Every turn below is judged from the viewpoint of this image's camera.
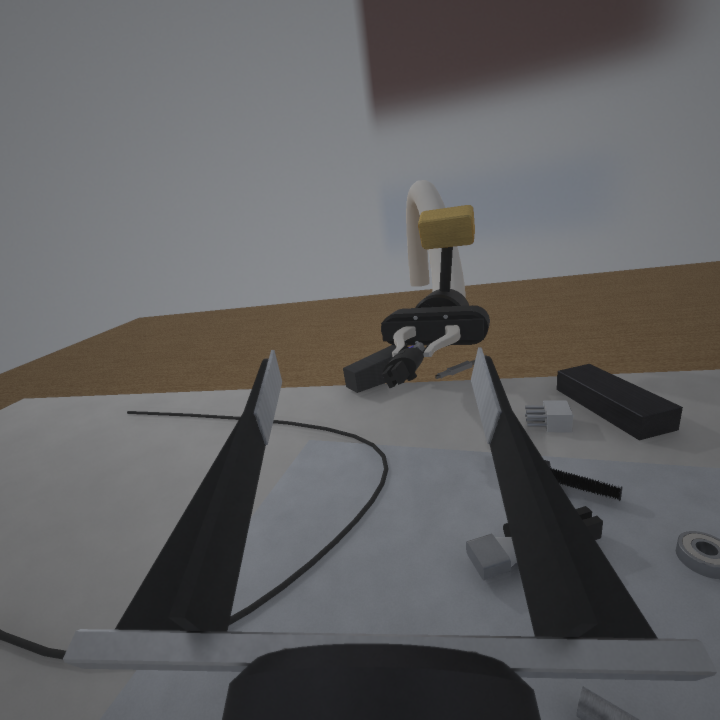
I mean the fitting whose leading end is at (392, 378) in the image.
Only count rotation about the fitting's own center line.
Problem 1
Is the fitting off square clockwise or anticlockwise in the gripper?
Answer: Anticlockwise
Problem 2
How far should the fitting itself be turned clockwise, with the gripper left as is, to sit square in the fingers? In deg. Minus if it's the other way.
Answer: 24
